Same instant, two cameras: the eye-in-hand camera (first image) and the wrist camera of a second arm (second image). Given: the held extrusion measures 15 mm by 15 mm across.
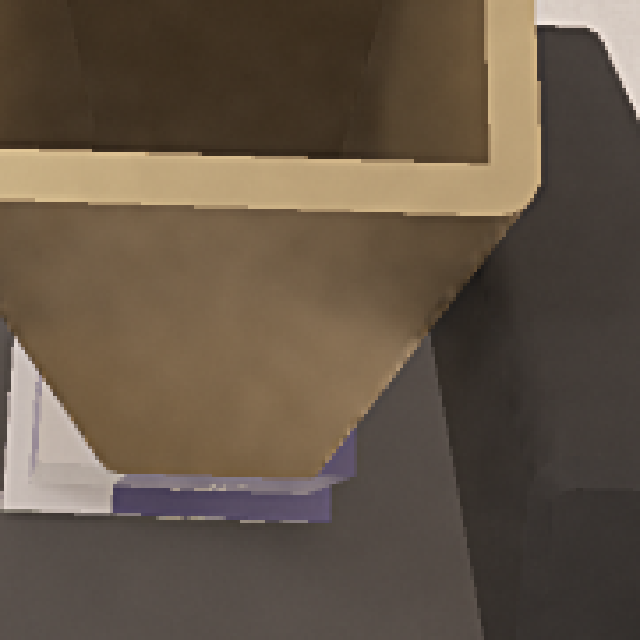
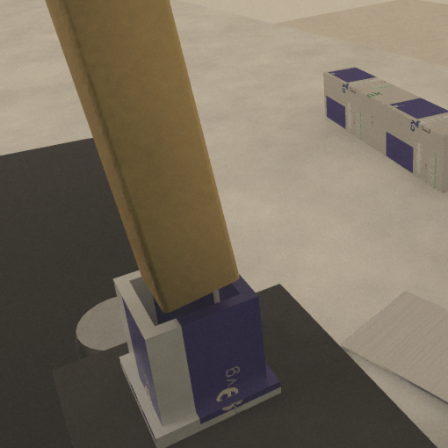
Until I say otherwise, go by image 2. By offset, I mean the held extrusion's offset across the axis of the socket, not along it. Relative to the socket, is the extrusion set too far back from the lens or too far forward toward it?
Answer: Too far forward toward the lens, 4.2 mm.

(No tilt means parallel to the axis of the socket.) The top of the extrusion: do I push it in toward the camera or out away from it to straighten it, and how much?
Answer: Out away from the camera, 2 degrees

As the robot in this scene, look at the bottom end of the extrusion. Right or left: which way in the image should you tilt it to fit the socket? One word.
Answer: left

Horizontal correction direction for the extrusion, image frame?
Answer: left
